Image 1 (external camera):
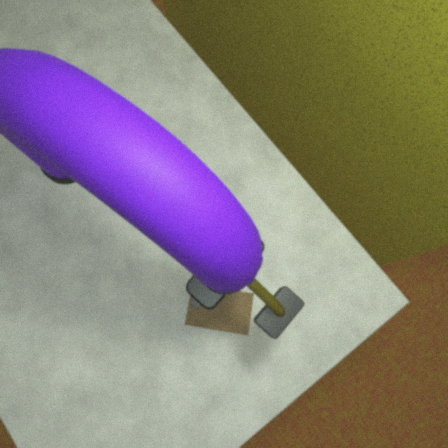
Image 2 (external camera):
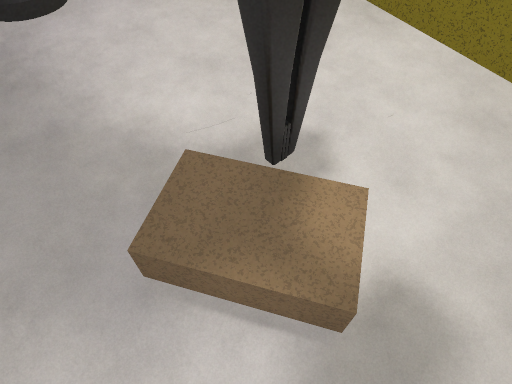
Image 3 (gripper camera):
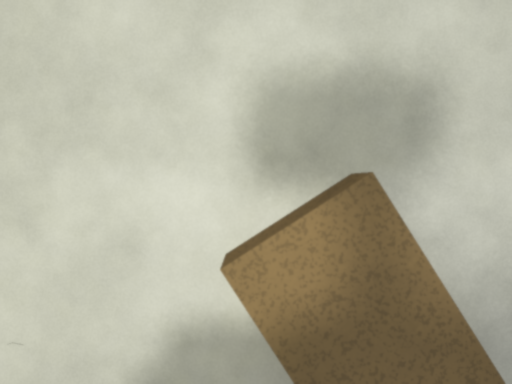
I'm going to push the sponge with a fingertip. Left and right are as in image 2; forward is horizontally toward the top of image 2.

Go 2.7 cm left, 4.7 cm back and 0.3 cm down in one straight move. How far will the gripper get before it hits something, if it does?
About 0.9 cm
